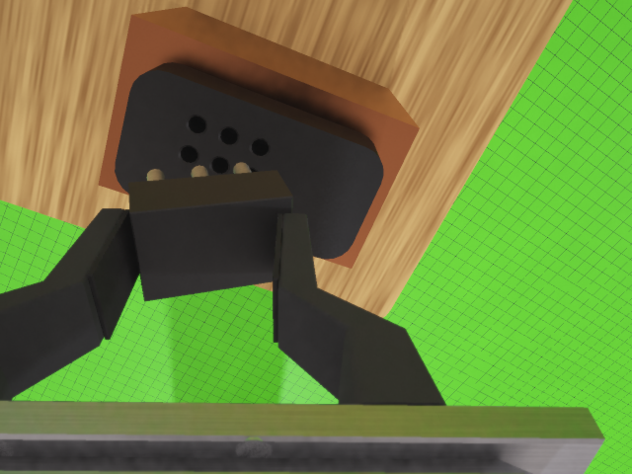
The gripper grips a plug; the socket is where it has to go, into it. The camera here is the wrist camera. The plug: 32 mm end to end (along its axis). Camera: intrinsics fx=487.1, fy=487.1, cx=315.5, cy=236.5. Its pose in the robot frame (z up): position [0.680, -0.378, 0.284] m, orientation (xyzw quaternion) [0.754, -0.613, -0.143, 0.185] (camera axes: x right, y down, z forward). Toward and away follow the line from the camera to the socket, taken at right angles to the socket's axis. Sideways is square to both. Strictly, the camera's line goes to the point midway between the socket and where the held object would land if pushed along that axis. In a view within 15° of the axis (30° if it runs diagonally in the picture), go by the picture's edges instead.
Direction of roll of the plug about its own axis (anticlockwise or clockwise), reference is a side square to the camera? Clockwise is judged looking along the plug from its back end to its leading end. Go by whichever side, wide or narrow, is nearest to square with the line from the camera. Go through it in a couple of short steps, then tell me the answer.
Across its leading end, its midline runs from (152,196) to (246,187)
Square to the camera, that would run from (154,204) to (246,180)
So it's rolled about 11° clockwise
Answer: Clockwise
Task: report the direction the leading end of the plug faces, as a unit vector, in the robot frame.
[0.03, 0.32, -0.95]
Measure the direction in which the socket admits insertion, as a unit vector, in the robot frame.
[0.00, 0.00, -1.00]
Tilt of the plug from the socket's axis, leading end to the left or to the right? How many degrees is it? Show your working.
Leading end at (200,191)
30 mm back along its center line: (217,246)
If it were straight, that would be at (175,238)
The difference has a component of 40.2 px to the right
At about 4.23 px/mm, that's 40.2 / 4.23 = 9.5 mm
Its back end leans asin(9.5 / 30) = 18° that way, so its leading end points to the left
Answer: 18° left
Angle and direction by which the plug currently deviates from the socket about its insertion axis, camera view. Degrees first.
19° counterclockwise
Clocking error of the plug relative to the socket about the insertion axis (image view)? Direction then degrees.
CCW 19 deg
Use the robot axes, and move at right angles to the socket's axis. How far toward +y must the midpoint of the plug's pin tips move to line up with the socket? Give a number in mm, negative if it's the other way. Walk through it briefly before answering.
Move to the right ≈ 0.5 mm, along [-0.33, -0.94, 0.00]
Move away from the viewer ≈ 0.9 mm, along [-0.94, 0.33, 0.00]
y: 0.5 × -0.94 + 0.9 × 0.33 = -0.2 mm
Answer: -0.2
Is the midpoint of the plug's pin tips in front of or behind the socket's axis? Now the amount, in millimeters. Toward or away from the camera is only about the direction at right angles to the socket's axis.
0.9 mm in front
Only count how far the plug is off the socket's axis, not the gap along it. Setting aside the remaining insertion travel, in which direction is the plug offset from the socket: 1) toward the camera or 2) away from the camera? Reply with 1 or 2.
1
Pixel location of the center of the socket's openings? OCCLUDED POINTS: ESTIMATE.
(224,151)
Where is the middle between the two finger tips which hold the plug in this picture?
(207,241)
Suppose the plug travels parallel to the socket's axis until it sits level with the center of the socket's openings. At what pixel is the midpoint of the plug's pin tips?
(223,149)
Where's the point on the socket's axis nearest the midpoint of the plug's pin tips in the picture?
(201,195)
